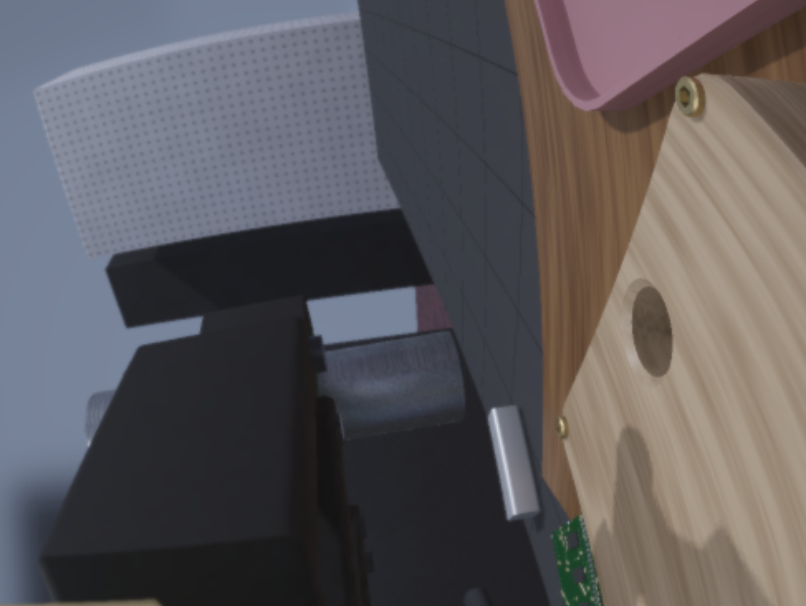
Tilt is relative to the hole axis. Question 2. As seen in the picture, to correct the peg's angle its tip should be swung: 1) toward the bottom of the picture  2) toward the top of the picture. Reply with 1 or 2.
1

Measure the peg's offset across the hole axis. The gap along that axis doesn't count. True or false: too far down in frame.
True

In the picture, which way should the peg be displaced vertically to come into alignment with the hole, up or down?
Up

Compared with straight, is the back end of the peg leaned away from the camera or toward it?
Away from the camera

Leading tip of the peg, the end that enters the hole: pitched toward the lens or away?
Toward the lens

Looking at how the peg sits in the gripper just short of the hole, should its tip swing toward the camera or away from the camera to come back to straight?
Its tip should swing 2.0° away from the camera.

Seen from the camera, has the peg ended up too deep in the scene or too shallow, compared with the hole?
Too deep

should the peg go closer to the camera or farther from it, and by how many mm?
closer to the camera, 5 mm
